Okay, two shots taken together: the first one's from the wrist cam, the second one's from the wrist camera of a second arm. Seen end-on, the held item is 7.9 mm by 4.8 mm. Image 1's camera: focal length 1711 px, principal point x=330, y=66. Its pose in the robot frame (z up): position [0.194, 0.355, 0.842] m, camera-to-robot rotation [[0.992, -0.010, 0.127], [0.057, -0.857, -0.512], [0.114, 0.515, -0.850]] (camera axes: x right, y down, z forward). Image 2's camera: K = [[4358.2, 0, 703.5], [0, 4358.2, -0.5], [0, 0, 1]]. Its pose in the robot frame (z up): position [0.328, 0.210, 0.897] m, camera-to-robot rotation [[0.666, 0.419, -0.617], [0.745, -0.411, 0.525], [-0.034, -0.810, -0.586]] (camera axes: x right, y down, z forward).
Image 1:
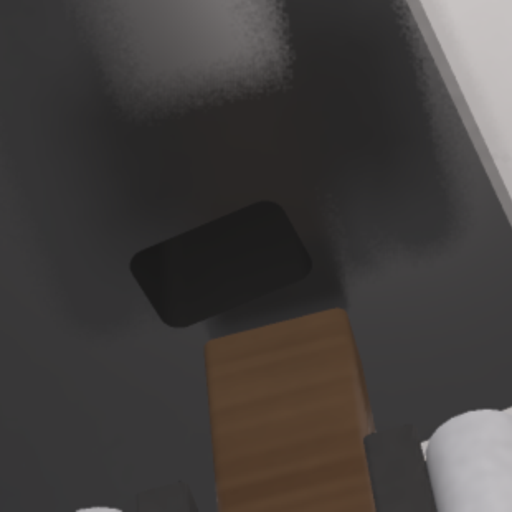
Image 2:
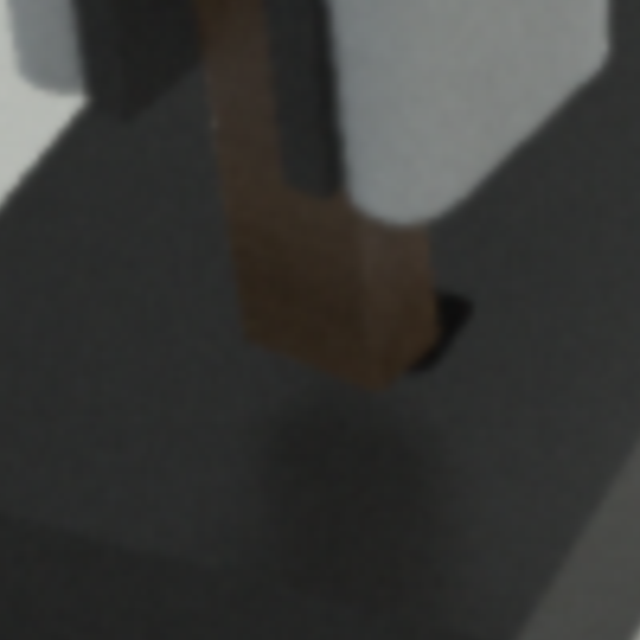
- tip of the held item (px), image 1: x=283, y=356
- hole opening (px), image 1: x=221, y=265
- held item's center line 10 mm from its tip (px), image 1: x=303, y=494
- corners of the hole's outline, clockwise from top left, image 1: x=121, y=258, x=275, y=194, x=319, y=272, x=170, y=334
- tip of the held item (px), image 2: x=340, y=334
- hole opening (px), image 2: x=367, y=317
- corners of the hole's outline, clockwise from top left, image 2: x=308, y=258, x=482, y=299, x=429, y=378, x=251, y=335
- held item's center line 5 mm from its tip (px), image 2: x=329, y=249
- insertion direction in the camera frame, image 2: [0.03, 0.81, 0.59]
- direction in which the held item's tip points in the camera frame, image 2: [0.05, 0.80, 0.60]
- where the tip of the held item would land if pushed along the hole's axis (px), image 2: x=345, y=388
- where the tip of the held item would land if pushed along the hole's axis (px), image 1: x=278, y=318
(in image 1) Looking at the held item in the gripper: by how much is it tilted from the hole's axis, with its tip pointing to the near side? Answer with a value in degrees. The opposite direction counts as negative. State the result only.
1
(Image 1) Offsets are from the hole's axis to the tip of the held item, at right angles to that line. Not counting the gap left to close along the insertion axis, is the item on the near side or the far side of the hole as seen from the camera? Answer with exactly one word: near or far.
far
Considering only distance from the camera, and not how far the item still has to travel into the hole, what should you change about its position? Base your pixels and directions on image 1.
Move it closer to the camera
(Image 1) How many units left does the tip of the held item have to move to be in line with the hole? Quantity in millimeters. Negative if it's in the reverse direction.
3
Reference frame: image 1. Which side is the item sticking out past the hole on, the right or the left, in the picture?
right
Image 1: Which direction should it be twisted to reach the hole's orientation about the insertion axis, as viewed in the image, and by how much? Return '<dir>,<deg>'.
counterclockwise,10
